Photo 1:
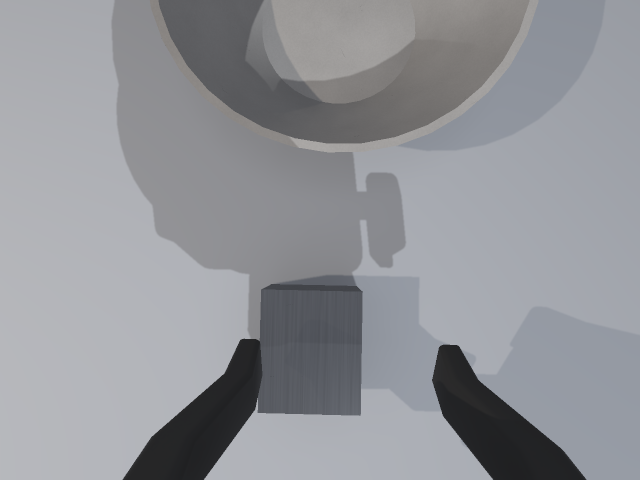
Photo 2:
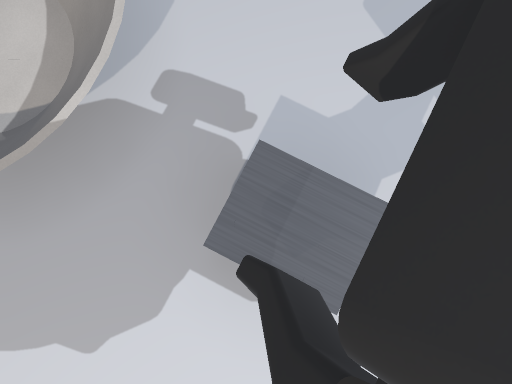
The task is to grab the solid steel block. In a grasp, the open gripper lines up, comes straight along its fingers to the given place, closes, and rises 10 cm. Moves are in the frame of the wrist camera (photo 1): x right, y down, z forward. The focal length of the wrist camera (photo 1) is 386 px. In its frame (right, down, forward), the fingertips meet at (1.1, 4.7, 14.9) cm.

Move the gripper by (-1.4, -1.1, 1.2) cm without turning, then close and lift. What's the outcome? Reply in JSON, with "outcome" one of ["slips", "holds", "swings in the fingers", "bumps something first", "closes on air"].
{"outcome": "closes on air"}

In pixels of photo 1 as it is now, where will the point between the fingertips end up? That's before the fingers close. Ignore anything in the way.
(312, 327)

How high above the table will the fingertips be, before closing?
4.4 cm
